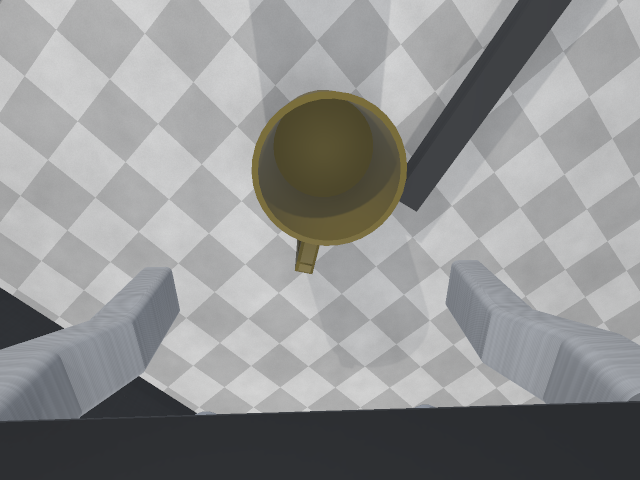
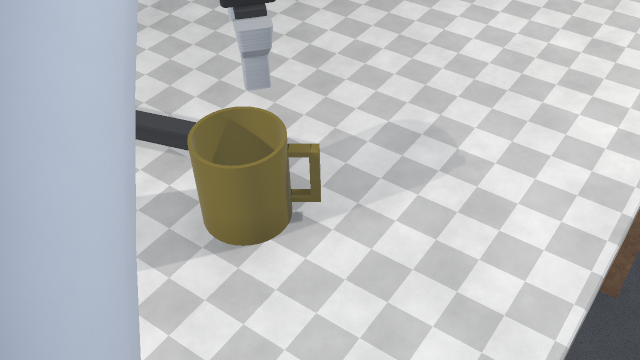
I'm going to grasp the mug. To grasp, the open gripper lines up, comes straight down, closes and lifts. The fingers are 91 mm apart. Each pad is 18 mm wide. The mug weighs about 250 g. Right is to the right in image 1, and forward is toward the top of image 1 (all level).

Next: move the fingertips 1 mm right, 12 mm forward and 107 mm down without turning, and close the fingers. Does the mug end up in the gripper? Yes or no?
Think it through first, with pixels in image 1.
Open fingertips: (237, 178) and (388, 175)
Their height above the table: 75 mm
Way in: a finger hits the mug at (394, 197).
Answer: No

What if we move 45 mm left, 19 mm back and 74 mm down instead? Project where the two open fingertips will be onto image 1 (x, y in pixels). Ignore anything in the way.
(145, 249) and (313, 246)

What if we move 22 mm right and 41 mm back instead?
(251, 381) and (488, 374)

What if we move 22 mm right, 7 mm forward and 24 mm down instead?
(253, 242) and (485, 237)

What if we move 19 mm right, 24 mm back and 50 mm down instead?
(259, 278) and (442, 274)

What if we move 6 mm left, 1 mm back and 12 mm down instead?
(172, 274) and (420, 269)

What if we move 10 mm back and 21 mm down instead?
(199, 284) and (425, 279)

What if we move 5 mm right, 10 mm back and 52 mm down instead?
(227, 251) and (416, 247)

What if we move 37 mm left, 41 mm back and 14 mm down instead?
(113, 359) and (333, 353)
